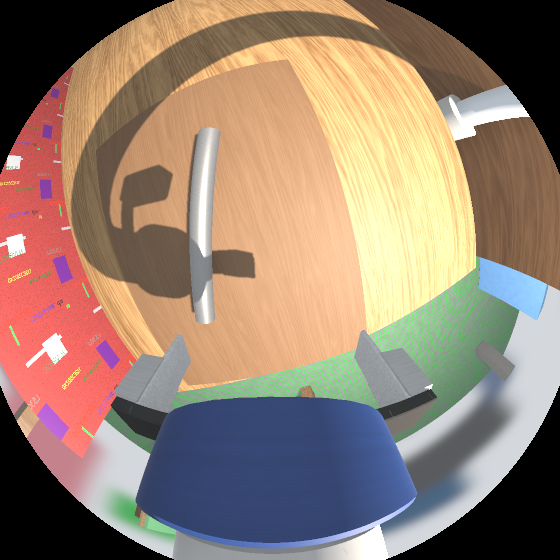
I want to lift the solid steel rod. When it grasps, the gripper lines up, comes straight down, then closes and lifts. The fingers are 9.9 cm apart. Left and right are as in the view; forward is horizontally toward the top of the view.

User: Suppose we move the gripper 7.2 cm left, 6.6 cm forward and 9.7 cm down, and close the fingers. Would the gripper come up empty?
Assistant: Yes

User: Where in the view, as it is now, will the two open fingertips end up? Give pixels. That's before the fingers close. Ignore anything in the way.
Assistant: [156, 231] and [246, 222]
